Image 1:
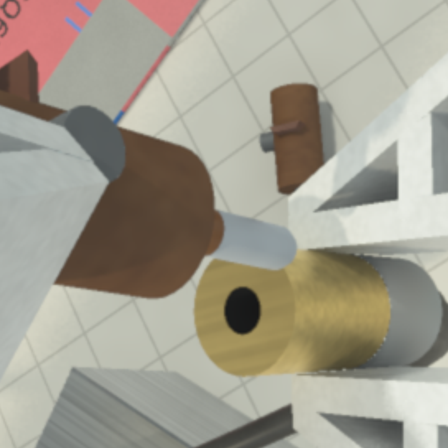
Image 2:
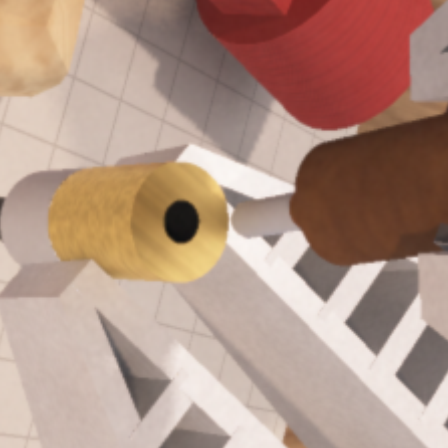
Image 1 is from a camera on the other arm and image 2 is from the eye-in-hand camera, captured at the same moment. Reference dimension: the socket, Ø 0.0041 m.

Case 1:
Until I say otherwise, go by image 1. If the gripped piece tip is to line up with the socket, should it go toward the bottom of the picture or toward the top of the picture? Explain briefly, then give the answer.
Tip at [284, 249], socket at [242, 310]
Gap along the axis ≈ 0.3 mm
Pushed straight in, it lands at [286, 249]
Its miss has a component of 62.8 px toward the top of the picture
Scale that way ≈ 12.22 px/mm
Offset = 62.8 / 12.22 = 5.1 mm
Final answer: Down
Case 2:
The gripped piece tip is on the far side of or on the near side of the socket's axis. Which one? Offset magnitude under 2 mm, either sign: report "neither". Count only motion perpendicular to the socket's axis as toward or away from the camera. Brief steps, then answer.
Image 1: tip at [284, 249], socket at [242, 310]
Image 2: tip at [241, 221], socket at [181, 221]
Let g be the gap along the axis, d the offset away from image 1's camera, and s the offset downward in image 1
s ≈ -5.1 mm
In image 1 it looks -3.3 mm out along the axis: 0.64 g + 0.76 d + 0.04 s = -3.3
In image 2 it looks 5.6 mm out along the axis: 0.59 g - 0.52 d - 0.61 s = 5.6
Solving: g = 0.4 mm, d = -4.4 mm
Final answer: Near side
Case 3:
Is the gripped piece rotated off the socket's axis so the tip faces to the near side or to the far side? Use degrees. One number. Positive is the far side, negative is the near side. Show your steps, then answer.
Tip at [284, 249]
10 mm back along its center line: [194, 229]
If it were straight, that would be at [200, 242]
The difference has a component of 7.2 px to the far side
At about 10.1 px/mm, that's 7.2 / 10.1 = 0.7 mm
Its back end leans asin(0.7 / 10) = 4° that way, so its tip points to the near side
Final answer: -4
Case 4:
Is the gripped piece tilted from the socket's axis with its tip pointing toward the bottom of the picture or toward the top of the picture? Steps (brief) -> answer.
Tip at [284, 249]
10 mm back along its center line: [194, 229]
If it were straight, that would be at [200, 242]
The difference has a component of 13.0 px toward the top of the picture
At about 13.8 px/mm, that's 13.0 / 13.8 = 0.9 mm
Its back end leans asin(0.9 / 10) = 5° that way, so its tip points toward the bottom of the picture
Final answer: Down
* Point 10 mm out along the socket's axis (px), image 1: [157, 309]
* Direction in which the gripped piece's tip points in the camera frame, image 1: [0.71, 0.10, 0.70]
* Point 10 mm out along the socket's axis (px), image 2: [251, 221]
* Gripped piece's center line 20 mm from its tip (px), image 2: [397, 192]
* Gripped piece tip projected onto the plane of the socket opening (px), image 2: [239, 221]
